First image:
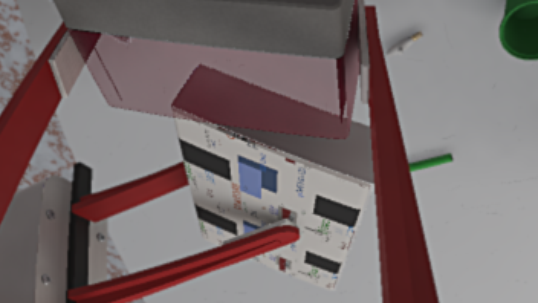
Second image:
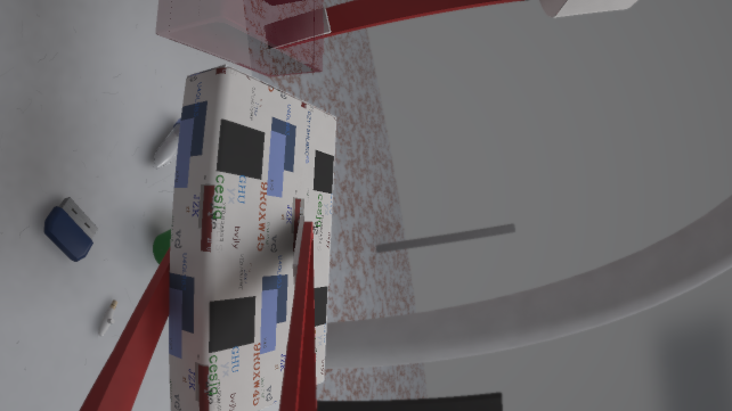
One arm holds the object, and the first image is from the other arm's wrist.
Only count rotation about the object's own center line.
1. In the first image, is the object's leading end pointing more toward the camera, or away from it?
toward
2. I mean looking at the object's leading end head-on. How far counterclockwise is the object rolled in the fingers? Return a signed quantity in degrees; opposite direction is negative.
-31
